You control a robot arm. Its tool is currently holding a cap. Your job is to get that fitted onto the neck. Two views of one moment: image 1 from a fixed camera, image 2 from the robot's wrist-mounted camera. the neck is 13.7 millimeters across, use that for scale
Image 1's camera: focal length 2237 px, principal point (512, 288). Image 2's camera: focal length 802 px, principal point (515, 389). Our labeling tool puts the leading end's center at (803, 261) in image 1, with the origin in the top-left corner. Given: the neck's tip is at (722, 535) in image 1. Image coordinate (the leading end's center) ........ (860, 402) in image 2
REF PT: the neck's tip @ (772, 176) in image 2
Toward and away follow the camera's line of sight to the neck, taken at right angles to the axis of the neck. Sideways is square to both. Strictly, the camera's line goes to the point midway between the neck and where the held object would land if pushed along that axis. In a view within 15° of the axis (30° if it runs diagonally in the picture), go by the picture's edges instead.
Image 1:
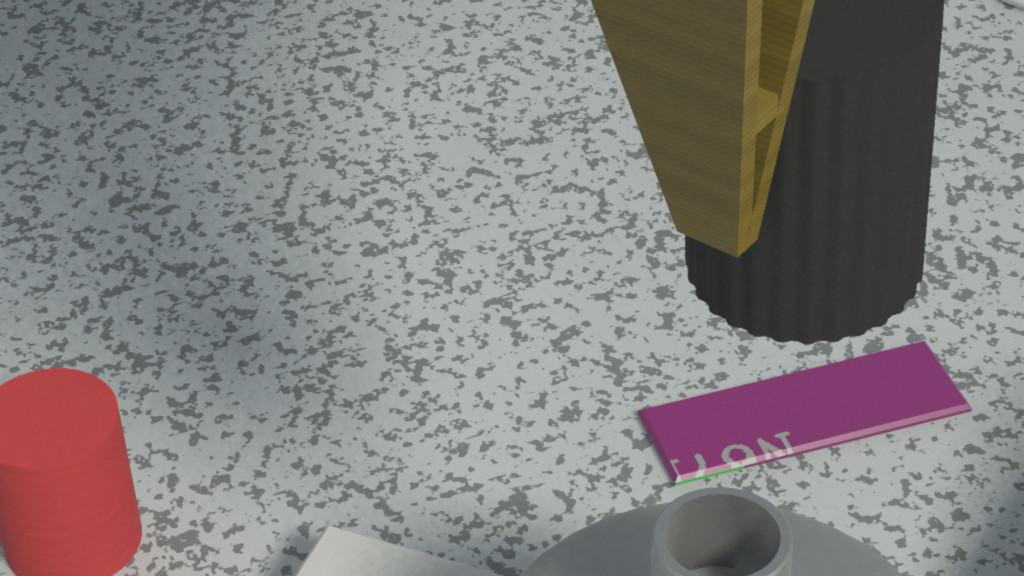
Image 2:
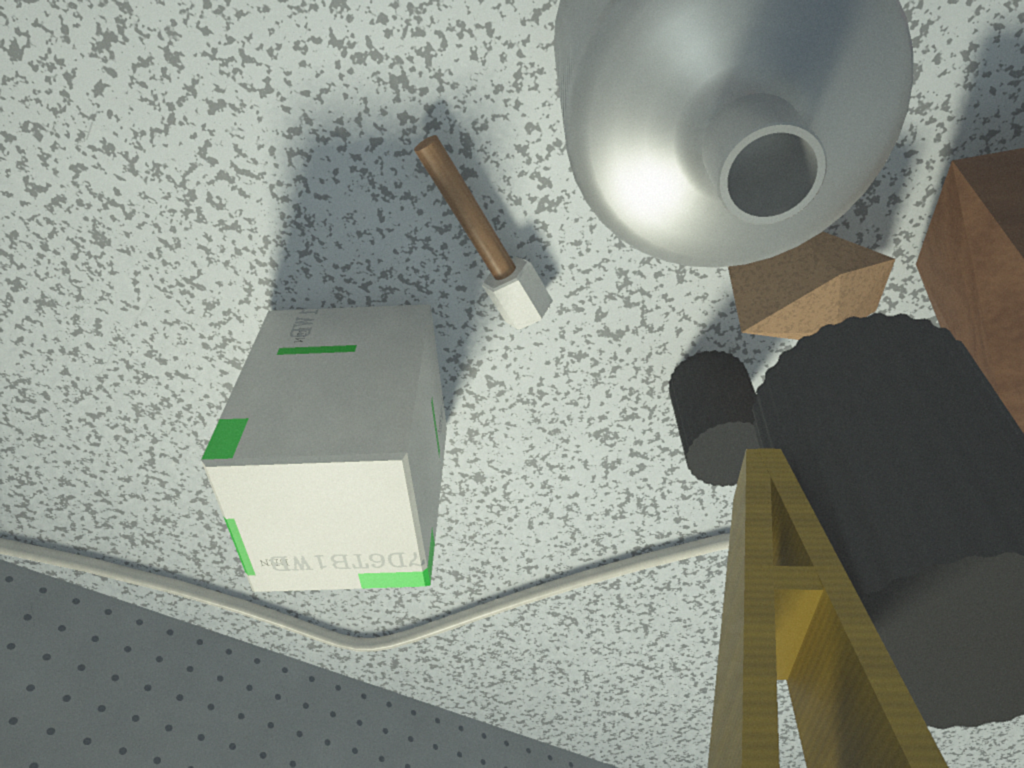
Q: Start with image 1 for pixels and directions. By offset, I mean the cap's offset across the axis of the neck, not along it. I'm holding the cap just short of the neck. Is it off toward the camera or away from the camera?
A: It's off toward the camera.

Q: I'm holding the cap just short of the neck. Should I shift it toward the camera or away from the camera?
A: I should shift it away from the camera.

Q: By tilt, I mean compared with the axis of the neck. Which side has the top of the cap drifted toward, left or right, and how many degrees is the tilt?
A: Left, 2°

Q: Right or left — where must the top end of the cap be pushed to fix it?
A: It must be pushed to the right.

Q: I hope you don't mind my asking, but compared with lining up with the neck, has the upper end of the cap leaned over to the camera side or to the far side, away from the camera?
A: Camera side
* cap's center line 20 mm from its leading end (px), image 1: (809, 73)
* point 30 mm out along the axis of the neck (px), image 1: (733, 301)
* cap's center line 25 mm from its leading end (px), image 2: (960, 624)
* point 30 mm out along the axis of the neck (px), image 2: (850, 301)
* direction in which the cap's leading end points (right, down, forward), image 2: [0.06, -0.61, 0.79]
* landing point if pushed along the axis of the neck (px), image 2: (764, 223)
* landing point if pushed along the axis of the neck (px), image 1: (782, 562)

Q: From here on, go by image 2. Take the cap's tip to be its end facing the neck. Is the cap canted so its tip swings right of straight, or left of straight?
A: Right

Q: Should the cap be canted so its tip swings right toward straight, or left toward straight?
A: Left

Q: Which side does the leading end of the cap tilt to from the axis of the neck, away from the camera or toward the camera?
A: away
